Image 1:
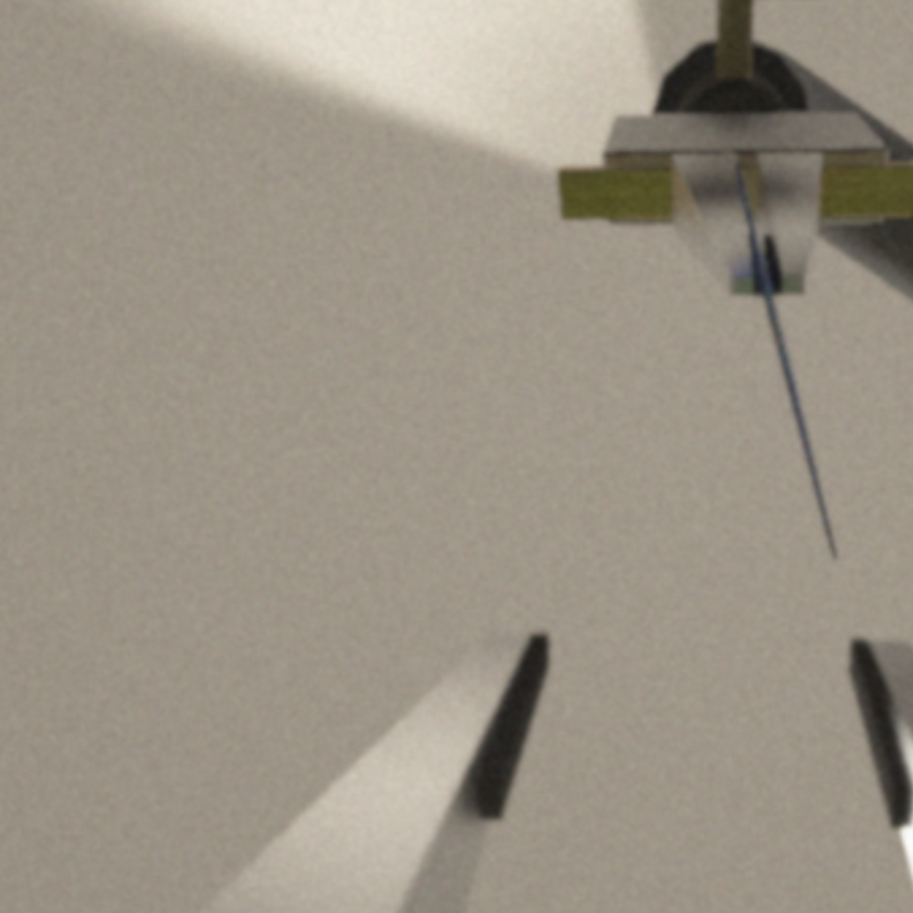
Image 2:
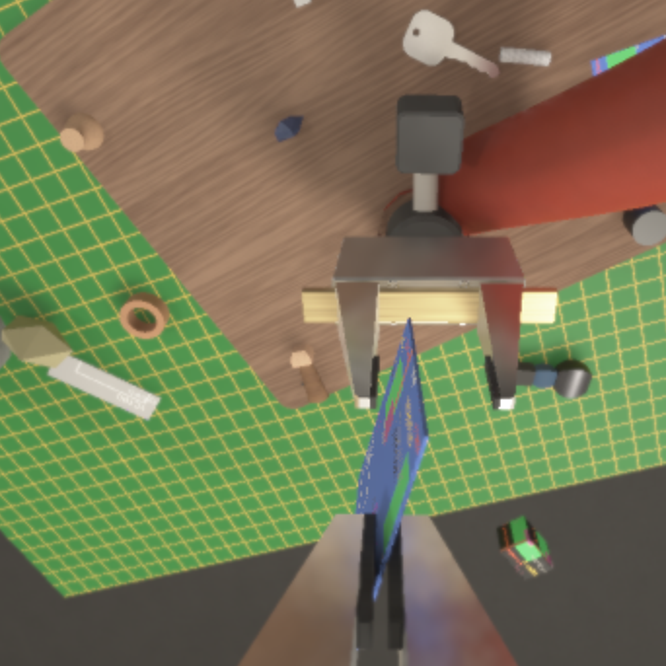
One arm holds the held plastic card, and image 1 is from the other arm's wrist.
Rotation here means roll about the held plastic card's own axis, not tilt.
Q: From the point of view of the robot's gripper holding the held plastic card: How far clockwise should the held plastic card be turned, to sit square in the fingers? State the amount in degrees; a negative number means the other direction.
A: -15
